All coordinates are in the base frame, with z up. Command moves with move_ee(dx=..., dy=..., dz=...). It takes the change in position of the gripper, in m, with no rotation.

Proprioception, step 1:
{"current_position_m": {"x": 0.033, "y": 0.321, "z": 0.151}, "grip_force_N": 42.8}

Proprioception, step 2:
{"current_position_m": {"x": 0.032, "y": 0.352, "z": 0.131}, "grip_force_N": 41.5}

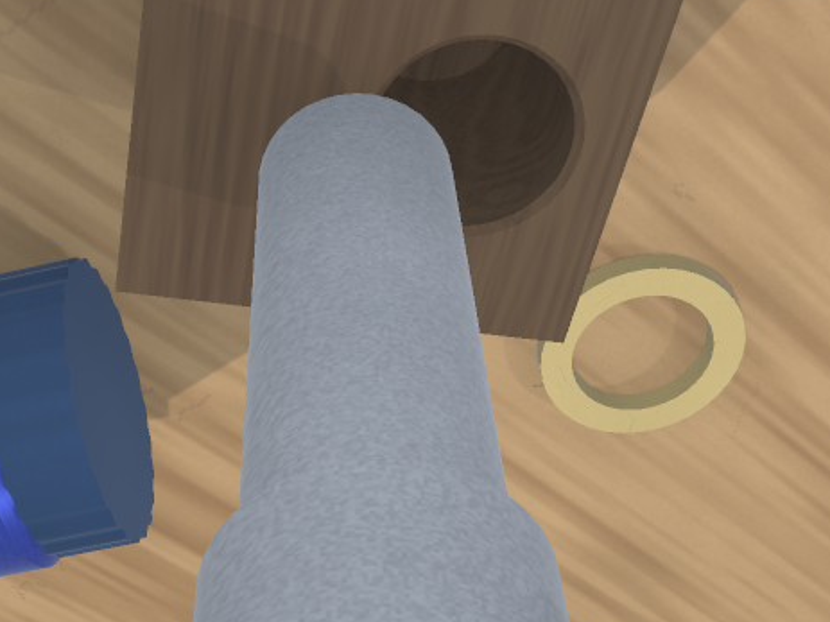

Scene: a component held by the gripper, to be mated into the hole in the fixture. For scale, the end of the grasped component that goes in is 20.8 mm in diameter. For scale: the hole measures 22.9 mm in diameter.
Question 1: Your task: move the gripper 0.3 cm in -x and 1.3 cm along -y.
move_ee(dx=-0.003, dy=-0.013, dz=0.000)

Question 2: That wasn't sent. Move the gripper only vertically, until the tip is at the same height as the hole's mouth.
move_ee(dx=0.000, dy=0.000, dz=-0.007)
